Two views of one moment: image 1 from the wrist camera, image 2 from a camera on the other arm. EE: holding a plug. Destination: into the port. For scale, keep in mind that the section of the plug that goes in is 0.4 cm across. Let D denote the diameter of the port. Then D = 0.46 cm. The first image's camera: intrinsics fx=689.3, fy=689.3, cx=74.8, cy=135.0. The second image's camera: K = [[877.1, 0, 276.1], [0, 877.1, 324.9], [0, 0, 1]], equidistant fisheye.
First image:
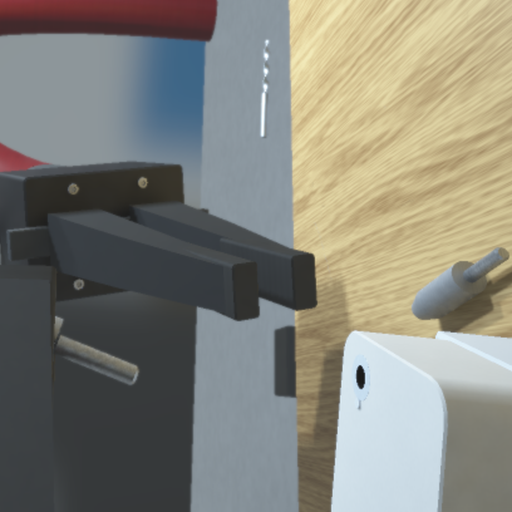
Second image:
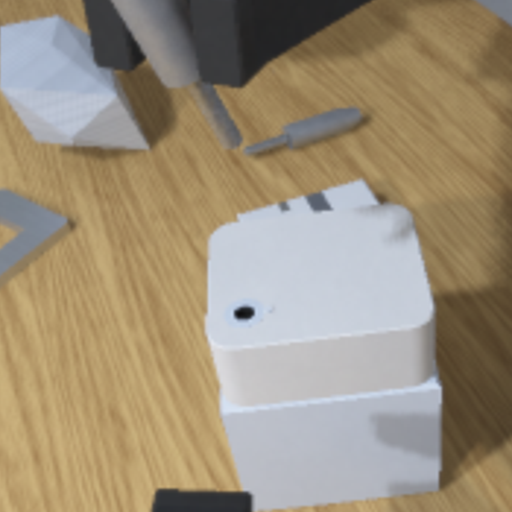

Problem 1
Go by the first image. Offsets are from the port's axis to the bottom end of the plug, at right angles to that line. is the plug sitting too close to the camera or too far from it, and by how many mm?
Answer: too far from the camera, 4 mm
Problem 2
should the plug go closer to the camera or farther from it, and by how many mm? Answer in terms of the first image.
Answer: closer to the camera, 4 mm
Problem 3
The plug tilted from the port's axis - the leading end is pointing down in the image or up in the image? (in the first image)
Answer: Down
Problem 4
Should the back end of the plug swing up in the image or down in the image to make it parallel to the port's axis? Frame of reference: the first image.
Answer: Down
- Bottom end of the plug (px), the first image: (136, 376)
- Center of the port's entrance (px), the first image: (360, 377)
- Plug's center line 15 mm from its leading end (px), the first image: (68, 348)
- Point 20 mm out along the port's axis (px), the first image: (260, 367)
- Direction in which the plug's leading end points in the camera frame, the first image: [0.93, 0.35, -0.10]
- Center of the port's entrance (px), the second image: (244, 313)
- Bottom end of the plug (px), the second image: (234, 144)
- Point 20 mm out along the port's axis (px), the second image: (228, 242)
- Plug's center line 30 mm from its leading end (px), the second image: (156, 11)
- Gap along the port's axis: 44 mm
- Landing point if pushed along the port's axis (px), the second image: (268, 318)
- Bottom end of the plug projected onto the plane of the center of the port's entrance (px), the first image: (353, 398)
